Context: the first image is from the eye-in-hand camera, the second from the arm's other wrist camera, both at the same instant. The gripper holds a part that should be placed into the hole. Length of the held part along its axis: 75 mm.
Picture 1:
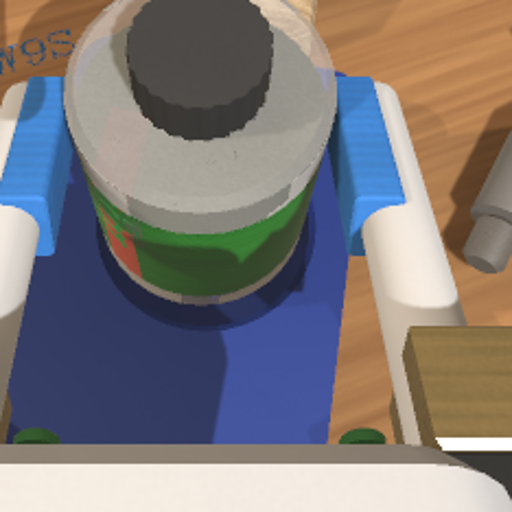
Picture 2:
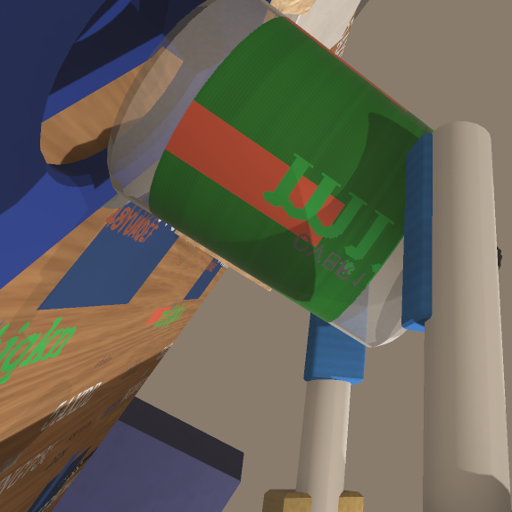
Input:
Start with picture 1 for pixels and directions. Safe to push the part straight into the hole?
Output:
Yes. It's lined up and straight, so push it straight in.
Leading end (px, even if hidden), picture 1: (202, 207)
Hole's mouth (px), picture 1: (206, 220)
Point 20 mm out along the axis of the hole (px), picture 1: (206, 190)
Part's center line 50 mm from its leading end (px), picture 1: (200, 113)
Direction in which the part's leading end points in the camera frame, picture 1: [0.01, 0.46, 0.89]
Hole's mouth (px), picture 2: (151, 75)
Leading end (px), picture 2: (186, 93)
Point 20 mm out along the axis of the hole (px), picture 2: (237, 135)
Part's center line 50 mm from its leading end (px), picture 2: (383, 229)
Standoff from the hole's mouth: 7.3 mm
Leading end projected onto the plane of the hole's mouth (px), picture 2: (153, 70)
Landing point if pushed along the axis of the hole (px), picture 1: (202, 218)
